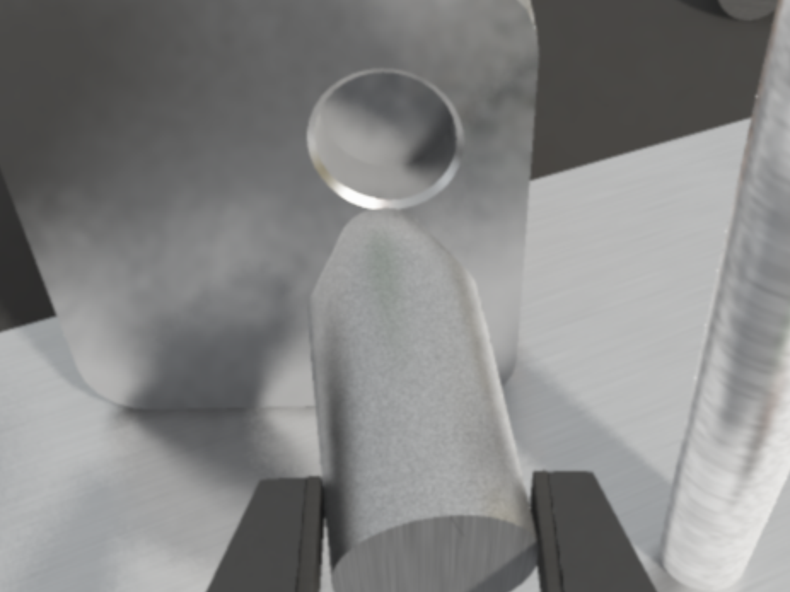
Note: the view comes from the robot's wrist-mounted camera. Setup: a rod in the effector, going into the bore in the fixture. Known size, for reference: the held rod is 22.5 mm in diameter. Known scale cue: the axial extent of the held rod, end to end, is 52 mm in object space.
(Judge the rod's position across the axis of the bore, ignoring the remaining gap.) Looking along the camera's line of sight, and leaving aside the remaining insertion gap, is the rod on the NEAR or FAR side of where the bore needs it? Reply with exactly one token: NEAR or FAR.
NEAR
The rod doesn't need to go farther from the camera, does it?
Yes, it does.
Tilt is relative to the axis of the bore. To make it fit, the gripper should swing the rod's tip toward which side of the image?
Right
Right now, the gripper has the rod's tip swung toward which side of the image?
Left
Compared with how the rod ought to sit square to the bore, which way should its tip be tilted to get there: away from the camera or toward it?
Away from the camera
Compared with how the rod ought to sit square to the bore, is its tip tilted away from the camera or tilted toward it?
Toward it
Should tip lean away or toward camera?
away
